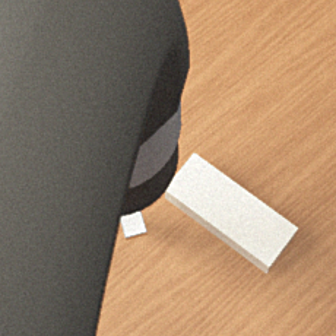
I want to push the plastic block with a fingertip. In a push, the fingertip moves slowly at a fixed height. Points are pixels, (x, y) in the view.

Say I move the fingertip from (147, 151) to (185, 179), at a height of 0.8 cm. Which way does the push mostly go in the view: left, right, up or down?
right

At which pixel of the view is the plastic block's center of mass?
(230, 212)

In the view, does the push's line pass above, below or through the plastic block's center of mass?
Through it

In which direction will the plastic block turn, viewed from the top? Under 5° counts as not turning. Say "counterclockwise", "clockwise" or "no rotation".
no rotation
